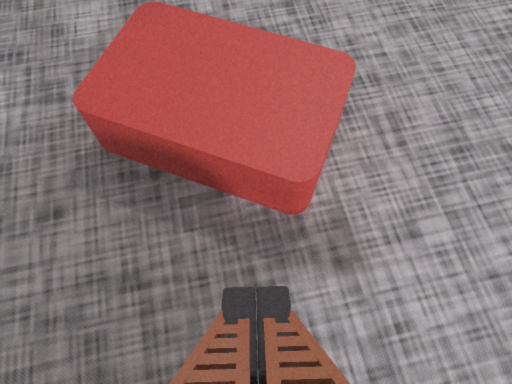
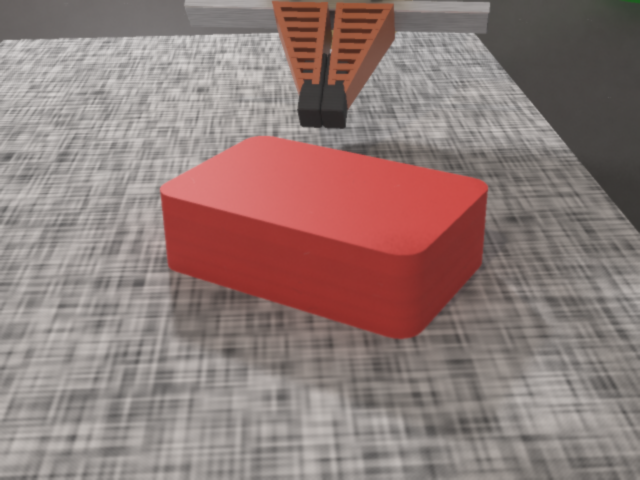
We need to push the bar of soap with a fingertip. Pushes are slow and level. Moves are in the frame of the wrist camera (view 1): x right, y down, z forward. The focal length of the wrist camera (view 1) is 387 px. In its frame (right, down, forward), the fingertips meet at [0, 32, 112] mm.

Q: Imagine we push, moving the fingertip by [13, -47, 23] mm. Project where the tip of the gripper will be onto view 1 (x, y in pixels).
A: [294, 149]

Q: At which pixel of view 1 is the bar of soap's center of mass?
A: [220, 103]

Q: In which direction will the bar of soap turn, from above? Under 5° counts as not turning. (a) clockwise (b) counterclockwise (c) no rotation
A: b
